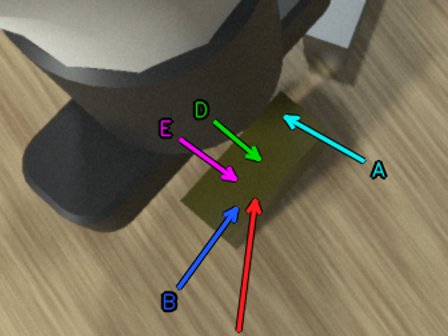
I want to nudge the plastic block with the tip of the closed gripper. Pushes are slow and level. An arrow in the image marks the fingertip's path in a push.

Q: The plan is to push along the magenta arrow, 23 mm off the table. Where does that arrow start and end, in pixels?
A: From [180, 139] to [234, 178]

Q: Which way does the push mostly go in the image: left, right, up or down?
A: right

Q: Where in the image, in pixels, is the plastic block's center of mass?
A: [258, 172]

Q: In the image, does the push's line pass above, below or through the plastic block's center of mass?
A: Below it

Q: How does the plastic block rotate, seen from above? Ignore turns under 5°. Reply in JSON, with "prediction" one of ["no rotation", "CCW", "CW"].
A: {"prediction": "CCW"}
